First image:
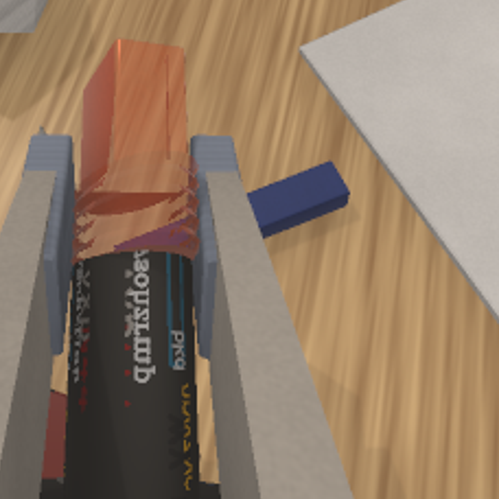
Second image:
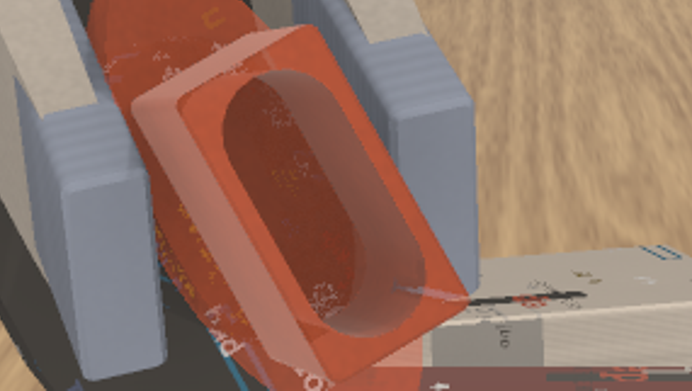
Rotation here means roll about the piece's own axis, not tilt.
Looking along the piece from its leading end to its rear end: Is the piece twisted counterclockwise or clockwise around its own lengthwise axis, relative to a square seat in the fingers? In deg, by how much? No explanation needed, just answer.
17° counterclockwise
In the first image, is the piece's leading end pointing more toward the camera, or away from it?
away
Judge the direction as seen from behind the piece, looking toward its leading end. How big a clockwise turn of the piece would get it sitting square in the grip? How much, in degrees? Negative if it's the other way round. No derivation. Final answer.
-17
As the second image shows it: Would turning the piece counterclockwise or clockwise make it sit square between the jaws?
clockwise
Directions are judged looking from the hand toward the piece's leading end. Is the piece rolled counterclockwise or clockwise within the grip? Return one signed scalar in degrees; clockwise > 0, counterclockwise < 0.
17
